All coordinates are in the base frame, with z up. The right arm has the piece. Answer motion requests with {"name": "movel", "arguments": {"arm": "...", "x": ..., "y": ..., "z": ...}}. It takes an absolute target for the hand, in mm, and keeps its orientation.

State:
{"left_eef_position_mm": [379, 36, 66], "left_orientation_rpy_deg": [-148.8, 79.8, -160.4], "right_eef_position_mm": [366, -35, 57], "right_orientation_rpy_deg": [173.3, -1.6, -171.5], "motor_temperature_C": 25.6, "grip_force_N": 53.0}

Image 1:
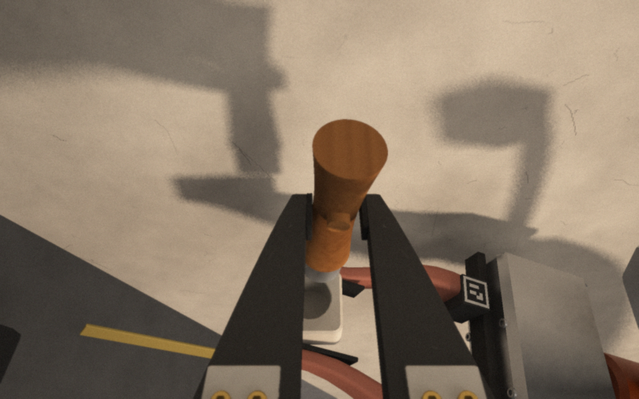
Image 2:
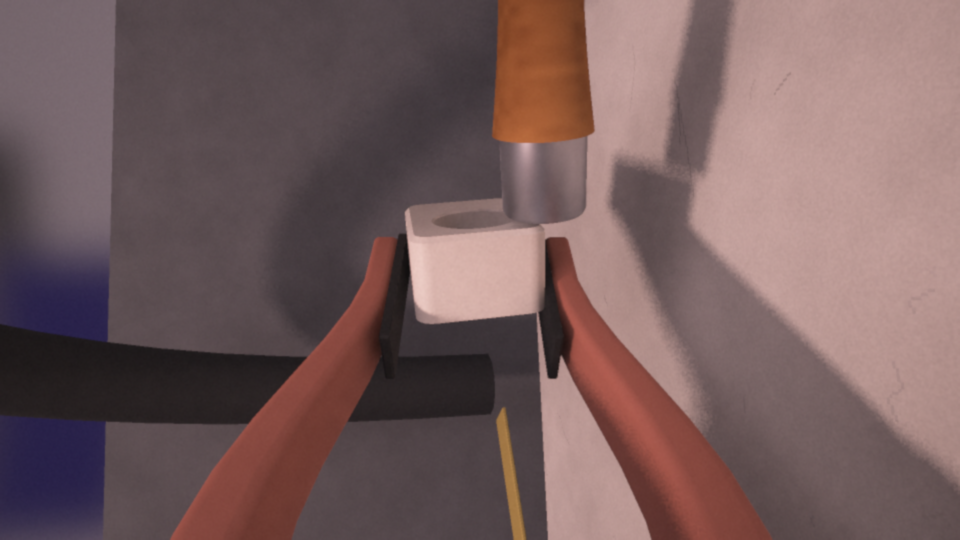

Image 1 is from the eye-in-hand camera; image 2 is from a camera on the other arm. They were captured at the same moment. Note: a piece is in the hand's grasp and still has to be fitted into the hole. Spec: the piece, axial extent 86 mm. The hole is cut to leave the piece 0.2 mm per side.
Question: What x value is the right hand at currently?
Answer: 366

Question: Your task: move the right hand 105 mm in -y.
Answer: {"name": "movel", "arguments": {"arm": "right", "x": 366, "y": -140, "z": 57}}
